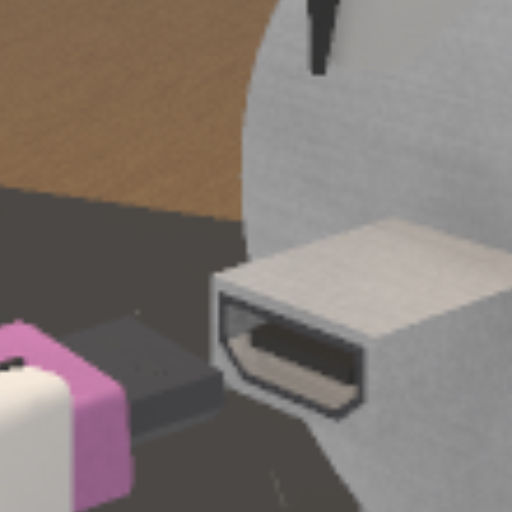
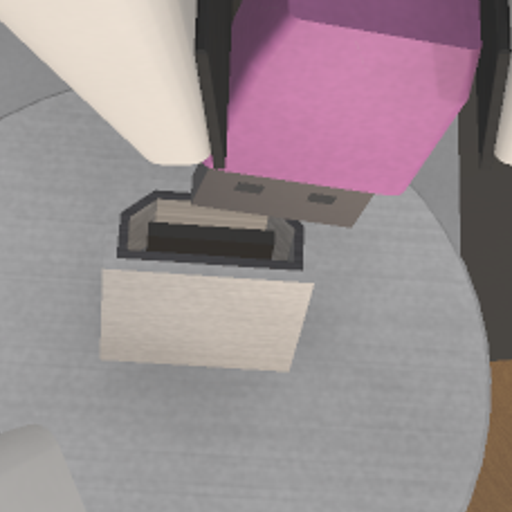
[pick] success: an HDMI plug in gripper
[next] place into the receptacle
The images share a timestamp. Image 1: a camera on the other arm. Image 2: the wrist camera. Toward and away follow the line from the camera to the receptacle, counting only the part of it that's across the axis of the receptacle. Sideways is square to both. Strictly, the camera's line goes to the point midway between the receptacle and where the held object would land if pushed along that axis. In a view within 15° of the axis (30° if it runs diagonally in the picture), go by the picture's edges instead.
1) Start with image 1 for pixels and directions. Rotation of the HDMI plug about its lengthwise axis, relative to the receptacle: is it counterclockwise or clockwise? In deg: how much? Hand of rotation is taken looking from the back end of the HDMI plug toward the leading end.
1.1° counterclockwise
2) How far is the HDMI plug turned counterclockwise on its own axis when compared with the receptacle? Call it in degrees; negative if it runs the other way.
1.1
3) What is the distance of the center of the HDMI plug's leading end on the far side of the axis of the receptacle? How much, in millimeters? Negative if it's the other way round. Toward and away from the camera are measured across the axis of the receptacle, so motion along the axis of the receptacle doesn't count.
4.0
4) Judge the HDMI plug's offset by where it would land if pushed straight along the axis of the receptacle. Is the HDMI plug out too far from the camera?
Yes
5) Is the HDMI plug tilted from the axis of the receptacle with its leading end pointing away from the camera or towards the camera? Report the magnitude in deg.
11.3° towards
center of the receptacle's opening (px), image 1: x=290, y=359
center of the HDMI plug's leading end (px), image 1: x=179, y=369
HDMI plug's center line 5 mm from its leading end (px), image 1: x=123, y=387
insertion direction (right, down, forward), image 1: [0.76, -0.09, 0.64]
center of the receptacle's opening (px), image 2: x=212, y=229
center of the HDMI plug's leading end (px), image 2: x=271, y=194
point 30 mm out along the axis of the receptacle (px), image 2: x=238, y=57
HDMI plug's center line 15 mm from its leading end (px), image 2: x=324, y=101
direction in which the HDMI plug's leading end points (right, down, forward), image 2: [-0.31, 0.58, 0.75]
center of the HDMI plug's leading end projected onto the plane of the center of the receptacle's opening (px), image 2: x=263, y=232
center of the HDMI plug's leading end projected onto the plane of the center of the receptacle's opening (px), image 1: x=250, y=344
